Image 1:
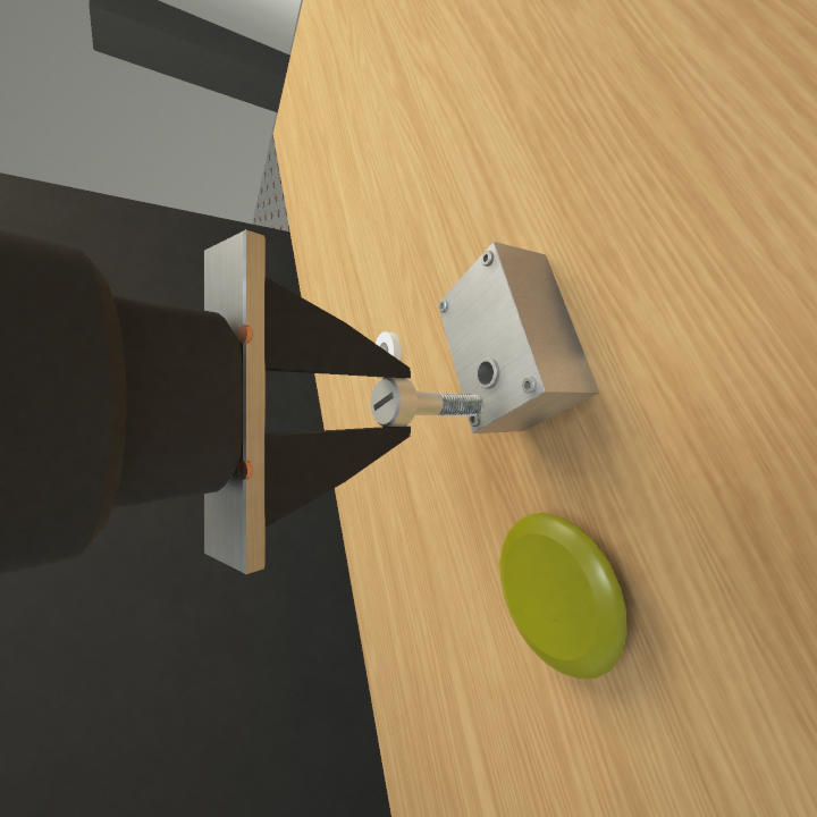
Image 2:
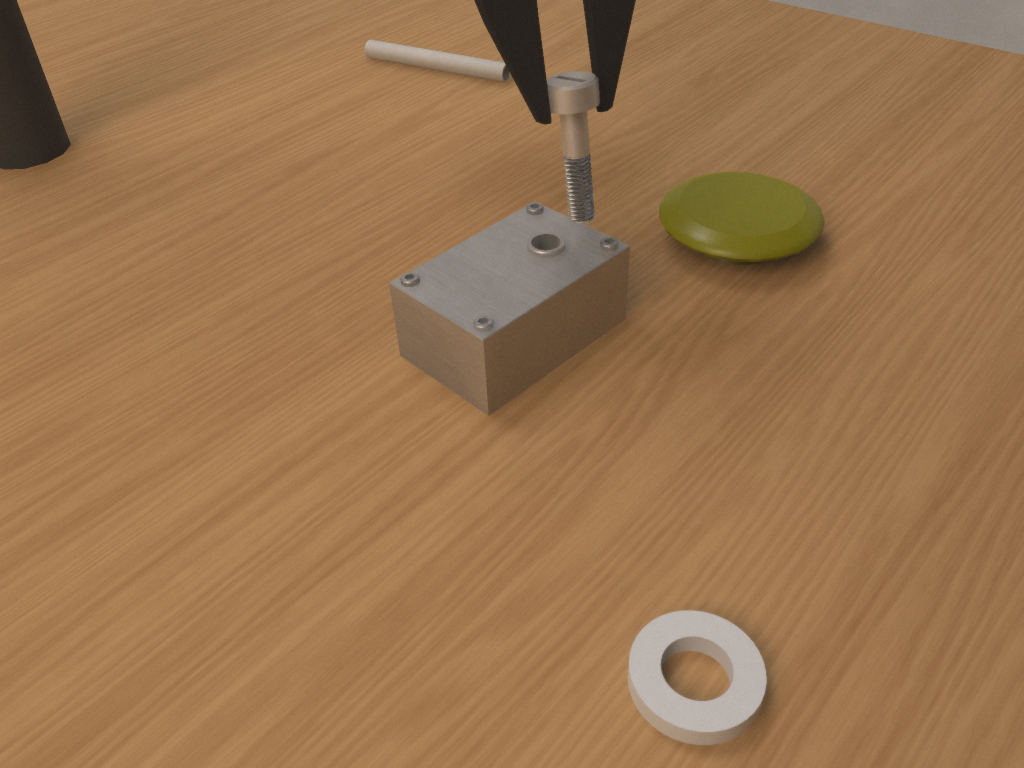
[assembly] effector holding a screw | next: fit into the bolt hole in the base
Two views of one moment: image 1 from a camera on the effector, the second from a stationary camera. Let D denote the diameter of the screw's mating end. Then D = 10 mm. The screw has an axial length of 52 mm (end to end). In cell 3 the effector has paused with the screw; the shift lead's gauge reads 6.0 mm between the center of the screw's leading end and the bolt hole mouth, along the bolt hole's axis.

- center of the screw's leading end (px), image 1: (476, 405)
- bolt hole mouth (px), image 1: (485, 373)
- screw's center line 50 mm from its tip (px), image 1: (387, 401)
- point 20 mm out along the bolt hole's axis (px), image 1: (450, 371)
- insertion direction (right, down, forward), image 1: [0.86, 0.00, 0.51]
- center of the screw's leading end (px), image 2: (582, 218)
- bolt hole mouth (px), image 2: (545, 242)
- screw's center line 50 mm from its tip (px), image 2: (570, 84)
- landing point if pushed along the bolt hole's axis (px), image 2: (581, 232)
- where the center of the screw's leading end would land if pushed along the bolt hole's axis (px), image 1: (486, 405)

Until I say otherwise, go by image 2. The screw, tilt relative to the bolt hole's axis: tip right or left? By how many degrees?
right, 5°

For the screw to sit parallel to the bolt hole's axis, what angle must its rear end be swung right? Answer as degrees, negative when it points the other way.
5

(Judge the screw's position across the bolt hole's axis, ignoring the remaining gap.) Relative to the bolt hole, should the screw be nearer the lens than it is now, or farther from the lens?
Nearer

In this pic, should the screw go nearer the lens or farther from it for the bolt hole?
Nearer

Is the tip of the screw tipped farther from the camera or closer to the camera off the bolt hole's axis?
closer
